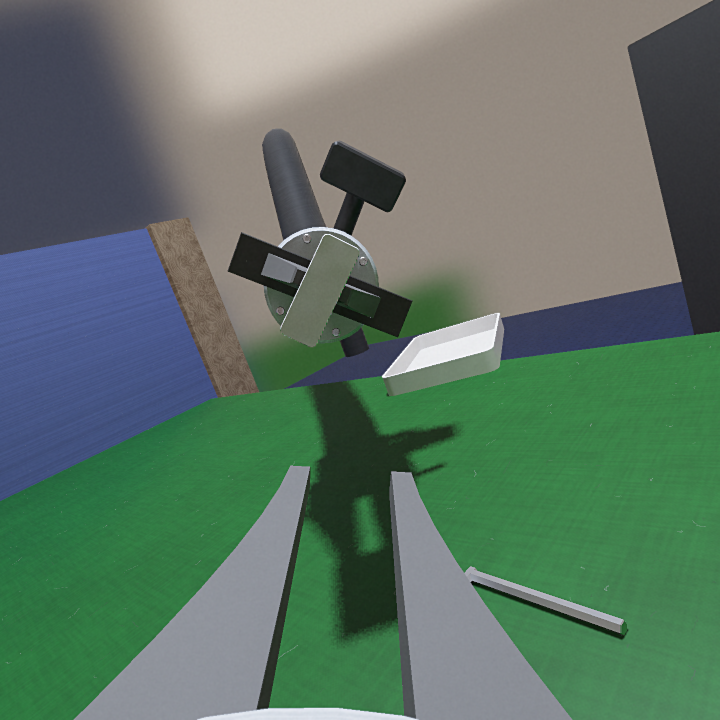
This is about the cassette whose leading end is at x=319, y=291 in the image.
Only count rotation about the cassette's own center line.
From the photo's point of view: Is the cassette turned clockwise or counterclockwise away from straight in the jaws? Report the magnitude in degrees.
clockwise, 4°

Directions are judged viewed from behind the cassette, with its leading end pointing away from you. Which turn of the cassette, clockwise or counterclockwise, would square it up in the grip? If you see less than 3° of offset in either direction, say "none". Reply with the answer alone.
clockwise

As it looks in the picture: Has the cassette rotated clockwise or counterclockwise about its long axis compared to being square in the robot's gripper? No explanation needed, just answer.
clockwise

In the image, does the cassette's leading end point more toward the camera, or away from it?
toward

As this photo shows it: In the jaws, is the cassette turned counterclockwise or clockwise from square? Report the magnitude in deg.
clockwise, 4°
